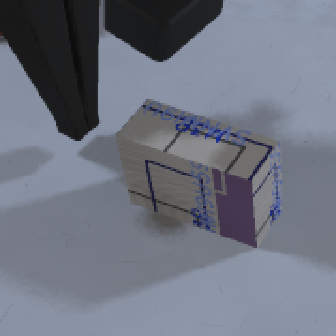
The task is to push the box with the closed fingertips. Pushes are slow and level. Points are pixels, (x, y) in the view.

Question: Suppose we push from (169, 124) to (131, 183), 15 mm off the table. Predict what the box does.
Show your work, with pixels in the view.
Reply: In the view, it goes mostly down.
The center of mass is at (202, 173). Projected to the push's height, it's at (203, 185).
The push's line passes left of the center of mass.
Pushing down, left of the center of mass, turns it counterclockwise.
Answer: It slides, and turns counterclockwise by about 45° (seen from above).
